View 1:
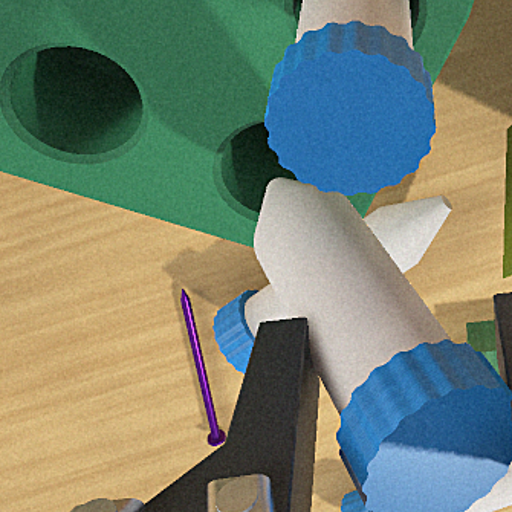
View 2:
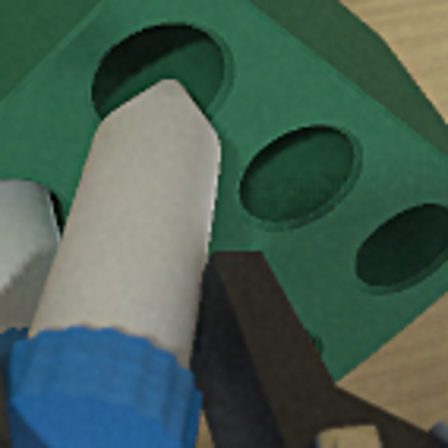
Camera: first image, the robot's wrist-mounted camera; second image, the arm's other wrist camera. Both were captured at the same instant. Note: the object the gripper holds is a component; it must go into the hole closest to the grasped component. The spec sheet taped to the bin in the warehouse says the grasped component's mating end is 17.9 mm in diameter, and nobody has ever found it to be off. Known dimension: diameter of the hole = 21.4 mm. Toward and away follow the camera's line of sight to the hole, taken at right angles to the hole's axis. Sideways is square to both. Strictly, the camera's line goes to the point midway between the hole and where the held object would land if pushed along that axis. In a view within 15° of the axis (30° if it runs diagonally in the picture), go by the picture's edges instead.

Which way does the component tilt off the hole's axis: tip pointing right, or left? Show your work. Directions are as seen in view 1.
Tip at (278, 188)
50 mm back along its center line: (382, 354)
If it were straight, that would be at (245, 393)
The difference has a component of 129.6 px right
At about 7.31 px/mm, that's 129.6 / 7.31 = 17.7 mm
Its back end leans asin(17.7 / 50) = 21° that way, so its tip points left
=> left
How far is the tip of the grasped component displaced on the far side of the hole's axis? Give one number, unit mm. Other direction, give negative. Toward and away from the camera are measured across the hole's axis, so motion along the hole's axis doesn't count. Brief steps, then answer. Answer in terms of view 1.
View 1: tip at (278, 188), hole at (279, 174)
View 2: tip at (169, 91), hole at (161, 86)
Let g be the gap along the axis, d the offset away from view 1's camera, and s the offset to the right in view 1
s ≈ 0.2 mm
In view 1 it looks 2.6 mm out along the axis: 0.55 g + 0.83 d = 2.6
In view 2 it looks 1.2 mm out along the axis: 0.64 g - 0.47 d - 0.6 s = 1.2
Solving: g = 2.9 mm, d = 1.2 mm
=> 1.2
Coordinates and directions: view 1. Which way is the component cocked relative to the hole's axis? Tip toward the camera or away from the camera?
away
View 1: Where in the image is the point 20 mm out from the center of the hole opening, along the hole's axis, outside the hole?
(269, 239)
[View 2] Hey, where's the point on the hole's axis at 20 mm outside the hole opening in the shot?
(196, 170)
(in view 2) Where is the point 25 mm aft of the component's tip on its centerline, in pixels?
(147, 192)
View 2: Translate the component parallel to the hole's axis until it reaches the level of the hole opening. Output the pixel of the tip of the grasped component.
(164, 80)
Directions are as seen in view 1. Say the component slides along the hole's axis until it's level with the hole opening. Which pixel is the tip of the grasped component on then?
(280, 179)
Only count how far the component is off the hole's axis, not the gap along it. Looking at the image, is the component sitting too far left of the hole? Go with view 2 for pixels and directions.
No
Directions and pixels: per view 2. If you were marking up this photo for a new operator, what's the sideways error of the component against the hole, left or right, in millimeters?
Right, 0.8 mm
